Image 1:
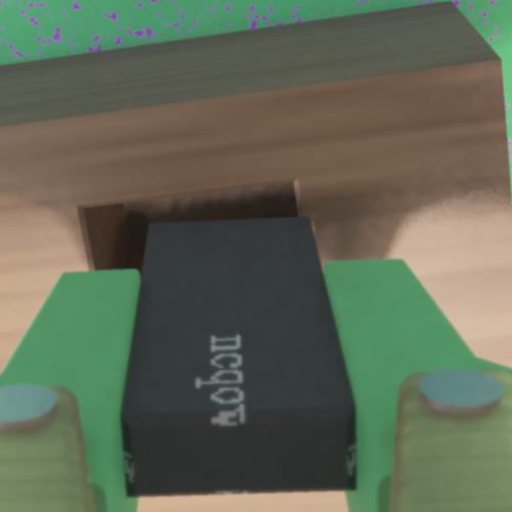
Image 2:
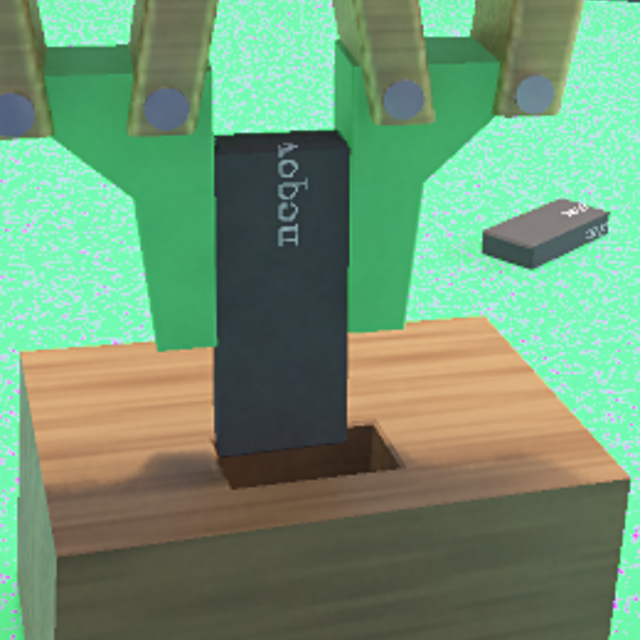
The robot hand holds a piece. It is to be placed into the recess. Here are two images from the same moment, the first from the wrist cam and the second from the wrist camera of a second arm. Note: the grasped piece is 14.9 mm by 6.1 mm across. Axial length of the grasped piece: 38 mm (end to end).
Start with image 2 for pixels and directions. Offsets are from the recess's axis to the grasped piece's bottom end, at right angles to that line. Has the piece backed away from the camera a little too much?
No

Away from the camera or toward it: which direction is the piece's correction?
Away from the camera.

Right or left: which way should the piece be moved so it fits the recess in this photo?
right

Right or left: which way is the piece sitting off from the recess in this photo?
left

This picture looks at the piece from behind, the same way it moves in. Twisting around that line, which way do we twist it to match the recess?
Counterclockwise.

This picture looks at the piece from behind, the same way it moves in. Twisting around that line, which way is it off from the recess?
Clockwise.

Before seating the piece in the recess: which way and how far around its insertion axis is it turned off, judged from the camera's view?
clockwise 5.9°

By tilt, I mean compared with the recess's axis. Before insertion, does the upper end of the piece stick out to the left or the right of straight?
left

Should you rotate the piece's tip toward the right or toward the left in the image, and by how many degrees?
Toward the left, 3.6°

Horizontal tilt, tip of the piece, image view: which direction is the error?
Right
